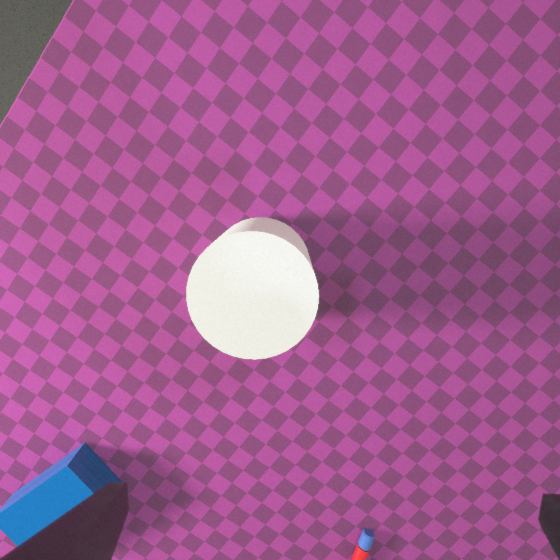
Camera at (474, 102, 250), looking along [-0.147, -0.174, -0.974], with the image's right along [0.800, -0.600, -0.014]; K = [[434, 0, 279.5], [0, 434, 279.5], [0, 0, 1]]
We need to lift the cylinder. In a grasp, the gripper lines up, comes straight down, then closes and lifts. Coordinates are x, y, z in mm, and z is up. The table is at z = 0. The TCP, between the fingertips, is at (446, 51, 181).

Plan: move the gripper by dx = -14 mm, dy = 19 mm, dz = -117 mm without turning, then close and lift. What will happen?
It's held firmly, and lifts cleanly.

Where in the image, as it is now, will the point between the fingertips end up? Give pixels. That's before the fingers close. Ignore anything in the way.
(255, 296)

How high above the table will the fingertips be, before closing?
63 mm
